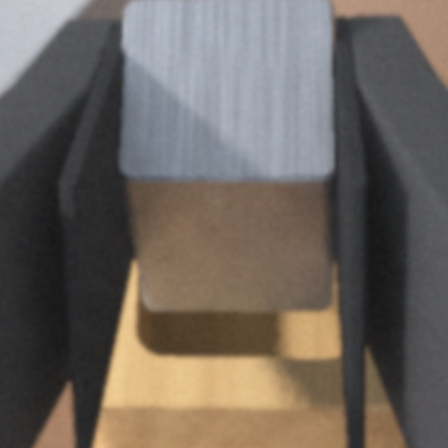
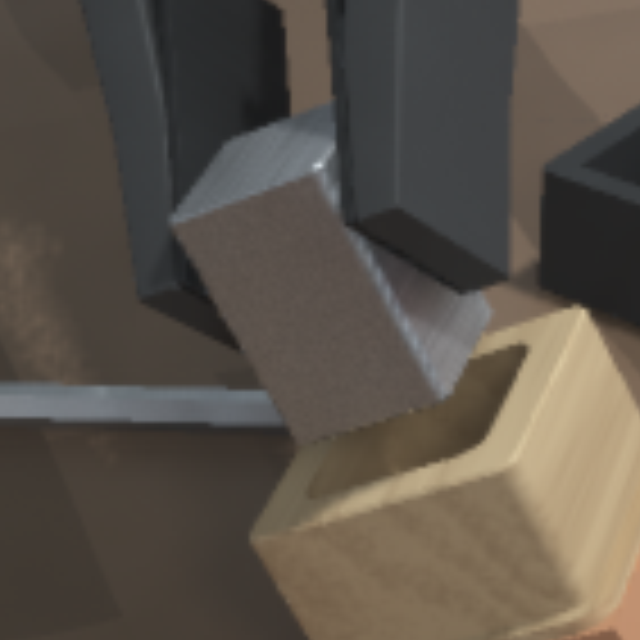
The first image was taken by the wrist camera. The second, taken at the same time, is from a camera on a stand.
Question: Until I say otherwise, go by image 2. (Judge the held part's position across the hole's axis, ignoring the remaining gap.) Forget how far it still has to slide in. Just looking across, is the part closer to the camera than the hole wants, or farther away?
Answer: closer

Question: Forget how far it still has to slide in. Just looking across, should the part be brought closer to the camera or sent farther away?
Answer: farther away

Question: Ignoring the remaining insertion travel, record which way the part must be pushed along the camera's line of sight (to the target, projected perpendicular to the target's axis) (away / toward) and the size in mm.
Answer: Away, 0.8 mm
